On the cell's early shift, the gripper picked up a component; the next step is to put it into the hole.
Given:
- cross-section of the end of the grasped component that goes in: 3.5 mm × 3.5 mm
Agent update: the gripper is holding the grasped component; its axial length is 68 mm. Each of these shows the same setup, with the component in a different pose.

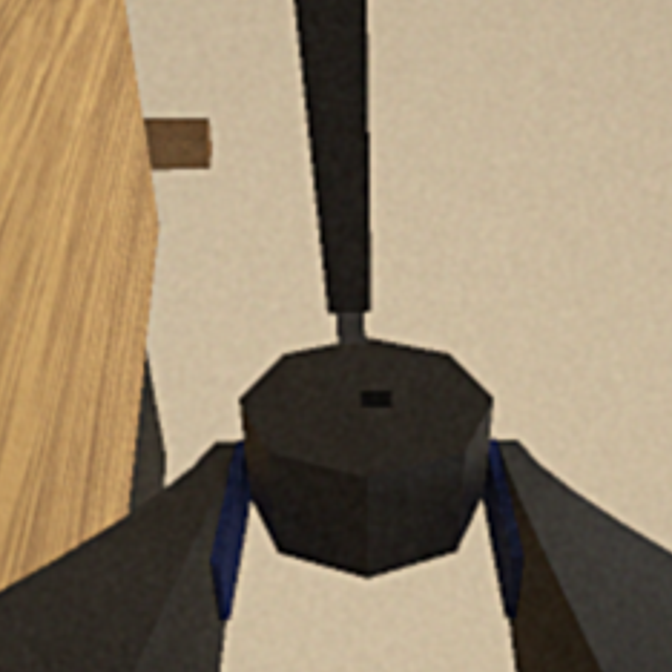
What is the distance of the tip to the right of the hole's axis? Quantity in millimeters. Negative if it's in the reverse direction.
-3.0

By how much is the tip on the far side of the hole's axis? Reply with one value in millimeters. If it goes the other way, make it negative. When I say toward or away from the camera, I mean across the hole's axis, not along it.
4.1

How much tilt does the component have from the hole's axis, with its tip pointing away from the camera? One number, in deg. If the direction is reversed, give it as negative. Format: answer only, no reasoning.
5

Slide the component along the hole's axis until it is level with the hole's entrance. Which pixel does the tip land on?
(352, 381)

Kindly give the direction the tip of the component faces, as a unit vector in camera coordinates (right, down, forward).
[0.03, 0.73, 0.68]

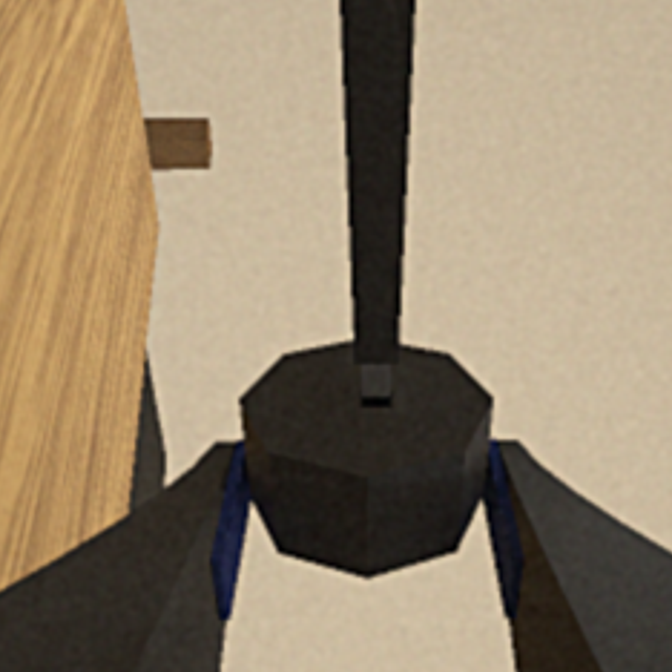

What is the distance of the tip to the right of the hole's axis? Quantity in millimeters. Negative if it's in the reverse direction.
0.0

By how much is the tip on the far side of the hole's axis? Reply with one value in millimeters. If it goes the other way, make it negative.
0.0

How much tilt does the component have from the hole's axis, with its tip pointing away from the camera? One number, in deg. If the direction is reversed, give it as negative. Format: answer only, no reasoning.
0

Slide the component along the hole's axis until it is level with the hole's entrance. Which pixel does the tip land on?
(376, 398)

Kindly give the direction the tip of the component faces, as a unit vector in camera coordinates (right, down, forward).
[0.00, 0.79, 0.62]

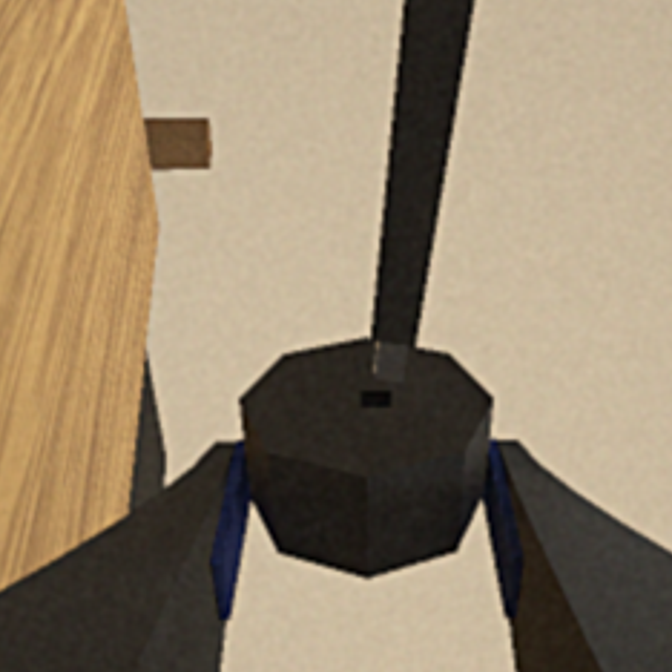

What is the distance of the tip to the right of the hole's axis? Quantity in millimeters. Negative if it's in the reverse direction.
1.5

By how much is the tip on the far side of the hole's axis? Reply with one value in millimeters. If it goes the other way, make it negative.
0.0

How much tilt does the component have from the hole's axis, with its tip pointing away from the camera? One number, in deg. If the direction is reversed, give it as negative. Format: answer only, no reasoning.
-14

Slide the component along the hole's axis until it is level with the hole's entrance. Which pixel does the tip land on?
(387, 398)

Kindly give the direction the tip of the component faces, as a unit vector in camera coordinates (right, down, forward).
[-0.12, 0.90, 0.41]

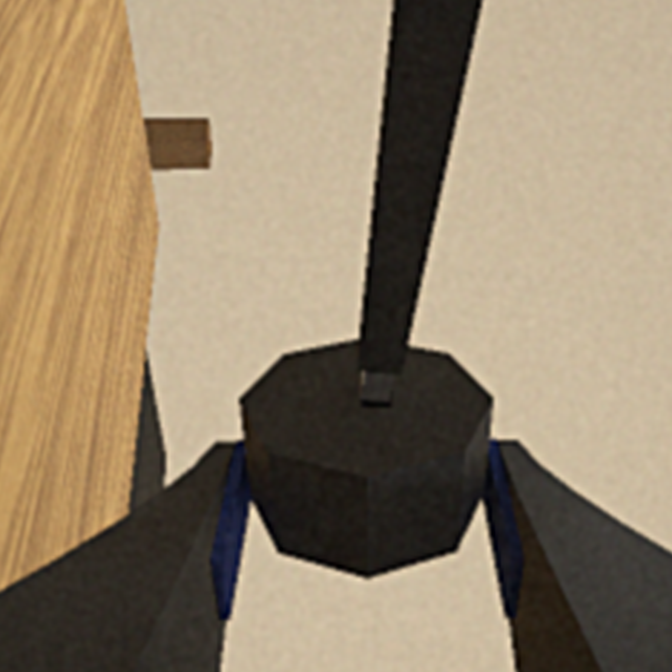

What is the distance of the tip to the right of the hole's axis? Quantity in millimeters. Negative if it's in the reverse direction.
-0.2

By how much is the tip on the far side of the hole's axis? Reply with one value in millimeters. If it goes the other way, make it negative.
-1.2

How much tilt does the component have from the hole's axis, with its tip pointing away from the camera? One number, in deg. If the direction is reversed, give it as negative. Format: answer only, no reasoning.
9

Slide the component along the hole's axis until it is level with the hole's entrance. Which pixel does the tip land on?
(374, 403)

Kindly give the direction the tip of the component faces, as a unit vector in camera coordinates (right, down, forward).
[-0.12, 0.68, 0.73]

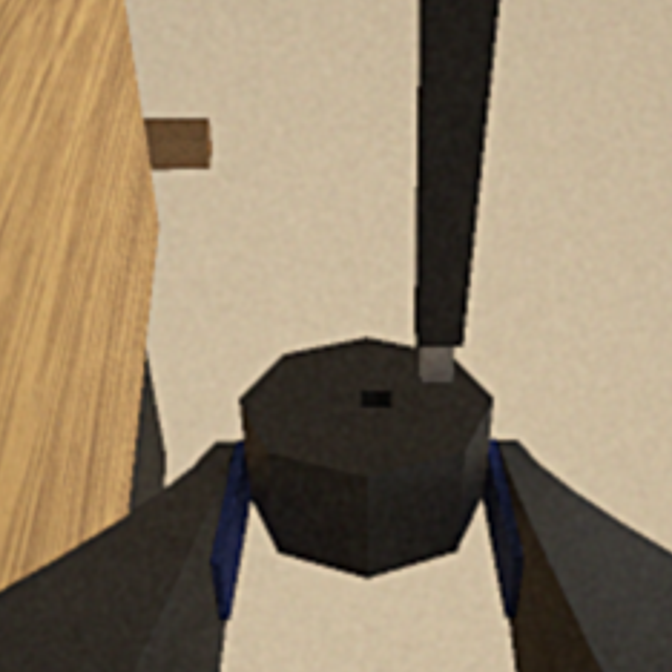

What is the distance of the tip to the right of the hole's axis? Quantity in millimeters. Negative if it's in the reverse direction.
7.2

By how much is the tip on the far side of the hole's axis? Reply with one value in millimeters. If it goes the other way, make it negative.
-4.3

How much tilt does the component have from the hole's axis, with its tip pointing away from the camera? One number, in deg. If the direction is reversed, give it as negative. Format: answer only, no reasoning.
-1

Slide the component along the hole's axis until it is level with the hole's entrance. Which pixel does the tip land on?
(433, 418)

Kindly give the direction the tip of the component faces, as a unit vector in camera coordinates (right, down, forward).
[-0.01, 0.80, 0.60]

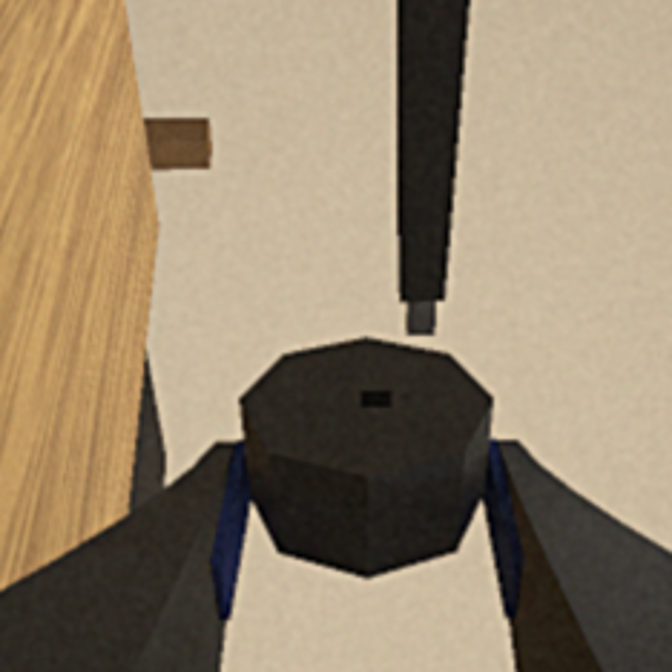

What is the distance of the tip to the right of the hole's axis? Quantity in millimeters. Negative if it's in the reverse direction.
5.3

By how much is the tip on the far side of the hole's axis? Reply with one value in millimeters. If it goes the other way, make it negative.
3.6

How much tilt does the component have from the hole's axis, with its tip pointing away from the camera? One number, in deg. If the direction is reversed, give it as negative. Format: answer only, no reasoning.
0

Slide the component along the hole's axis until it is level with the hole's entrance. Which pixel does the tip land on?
(417, 384)

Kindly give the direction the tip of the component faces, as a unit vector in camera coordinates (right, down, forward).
[0.00, 0.79, 0.62]

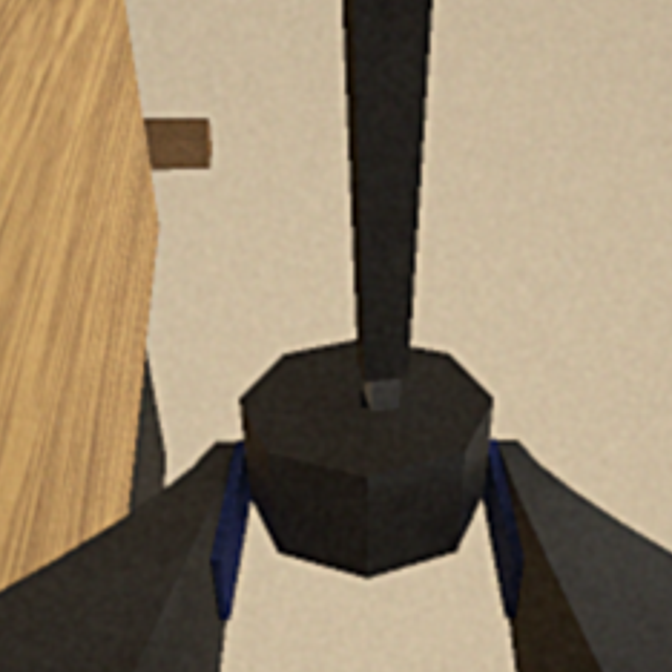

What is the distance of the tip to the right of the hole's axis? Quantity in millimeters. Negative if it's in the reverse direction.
0.8

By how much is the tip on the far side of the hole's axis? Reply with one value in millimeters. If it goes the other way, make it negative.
-1.2

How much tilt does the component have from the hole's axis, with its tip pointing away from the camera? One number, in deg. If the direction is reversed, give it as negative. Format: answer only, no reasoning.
3

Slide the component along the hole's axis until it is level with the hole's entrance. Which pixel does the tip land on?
(382, 403)

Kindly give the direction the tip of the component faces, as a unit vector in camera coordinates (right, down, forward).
[0.00, 0.75, 0.66]
